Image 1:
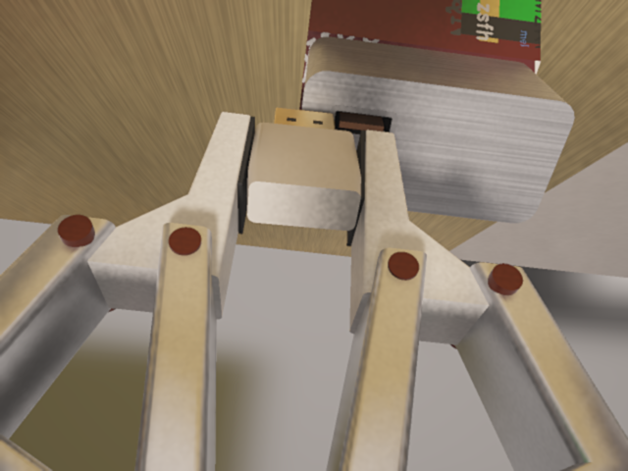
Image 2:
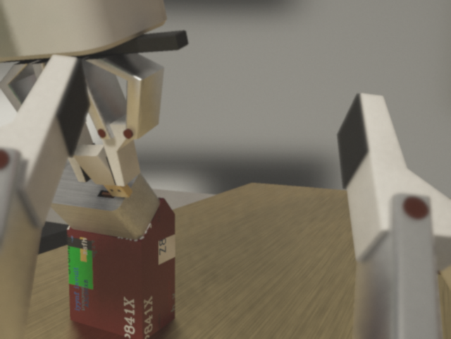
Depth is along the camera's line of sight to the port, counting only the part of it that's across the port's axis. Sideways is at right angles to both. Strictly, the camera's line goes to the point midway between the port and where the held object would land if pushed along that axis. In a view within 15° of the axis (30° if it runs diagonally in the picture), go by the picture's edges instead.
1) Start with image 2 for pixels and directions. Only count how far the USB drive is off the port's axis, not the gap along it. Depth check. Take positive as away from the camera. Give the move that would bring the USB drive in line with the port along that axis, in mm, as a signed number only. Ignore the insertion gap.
+10.8
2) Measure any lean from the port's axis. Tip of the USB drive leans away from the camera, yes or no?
No
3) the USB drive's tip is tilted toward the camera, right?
yes
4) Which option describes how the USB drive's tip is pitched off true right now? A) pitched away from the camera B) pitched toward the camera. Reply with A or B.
B
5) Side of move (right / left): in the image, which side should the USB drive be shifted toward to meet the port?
Left
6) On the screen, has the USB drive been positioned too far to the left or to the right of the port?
It has been positioned too far to the right.
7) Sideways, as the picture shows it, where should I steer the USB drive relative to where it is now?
Further left
